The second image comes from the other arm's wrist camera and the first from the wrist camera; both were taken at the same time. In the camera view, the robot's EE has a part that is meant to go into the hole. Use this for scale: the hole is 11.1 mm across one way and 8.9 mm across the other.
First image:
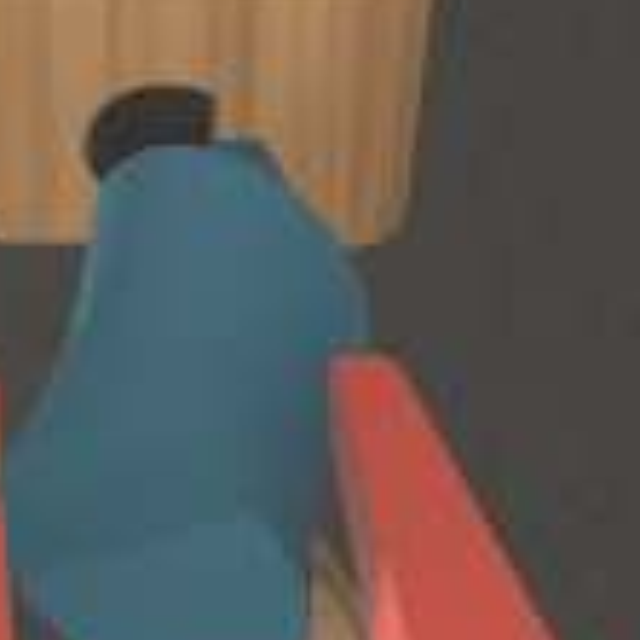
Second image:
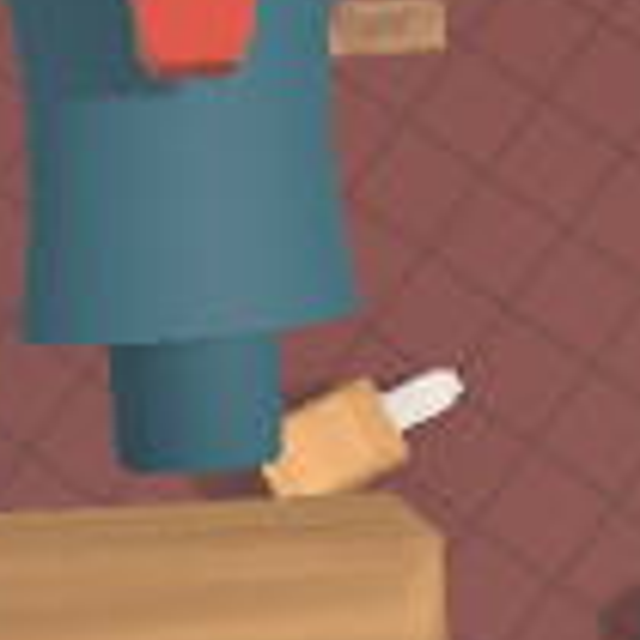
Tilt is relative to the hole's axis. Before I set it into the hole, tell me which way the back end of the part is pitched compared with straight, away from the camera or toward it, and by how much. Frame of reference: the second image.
Toward the camera by 11.8°
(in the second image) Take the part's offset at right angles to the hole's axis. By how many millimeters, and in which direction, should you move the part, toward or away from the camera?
6.0 mm toward the camera
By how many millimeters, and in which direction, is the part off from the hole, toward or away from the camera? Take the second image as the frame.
6.0 mm away from the camera
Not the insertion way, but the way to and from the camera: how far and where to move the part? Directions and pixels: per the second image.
6.0 mm closer to the camera
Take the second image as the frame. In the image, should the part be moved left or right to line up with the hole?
Left
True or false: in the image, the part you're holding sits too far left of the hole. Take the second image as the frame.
False
